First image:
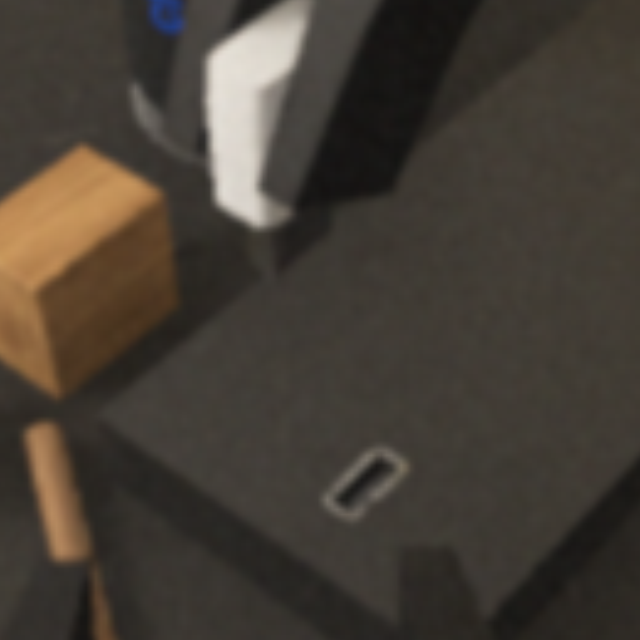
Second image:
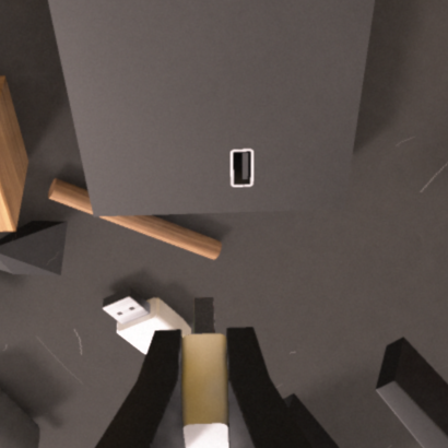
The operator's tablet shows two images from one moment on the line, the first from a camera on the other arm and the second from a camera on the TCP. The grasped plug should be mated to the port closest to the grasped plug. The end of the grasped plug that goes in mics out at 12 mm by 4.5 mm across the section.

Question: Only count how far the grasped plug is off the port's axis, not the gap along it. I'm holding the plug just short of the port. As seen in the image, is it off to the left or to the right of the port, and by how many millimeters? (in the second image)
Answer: To the left, 10.6 mm
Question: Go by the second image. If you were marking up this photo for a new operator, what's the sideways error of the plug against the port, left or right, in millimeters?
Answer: Left, 10.6 mm
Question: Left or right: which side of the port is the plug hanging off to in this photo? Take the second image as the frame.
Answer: left
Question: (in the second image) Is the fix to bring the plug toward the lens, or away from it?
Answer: Toward the lens, 2.3 mm.
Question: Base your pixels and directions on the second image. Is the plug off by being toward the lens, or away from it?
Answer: Away from the lens, 2.3 mm.
